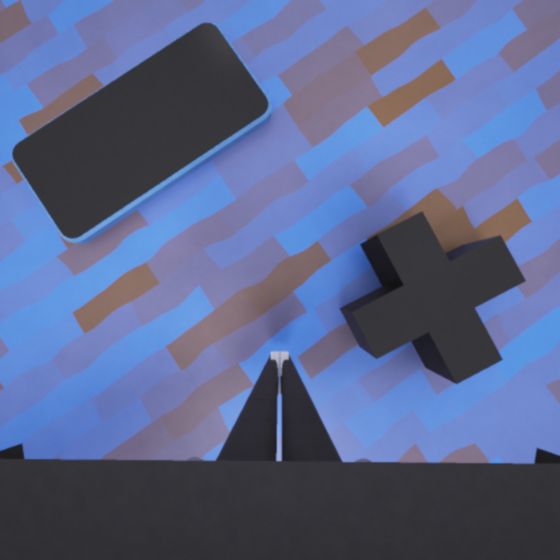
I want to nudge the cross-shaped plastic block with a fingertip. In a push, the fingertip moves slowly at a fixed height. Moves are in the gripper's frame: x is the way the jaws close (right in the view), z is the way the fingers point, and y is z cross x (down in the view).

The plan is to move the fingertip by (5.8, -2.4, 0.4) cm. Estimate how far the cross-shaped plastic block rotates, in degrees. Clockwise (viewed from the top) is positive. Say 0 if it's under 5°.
0
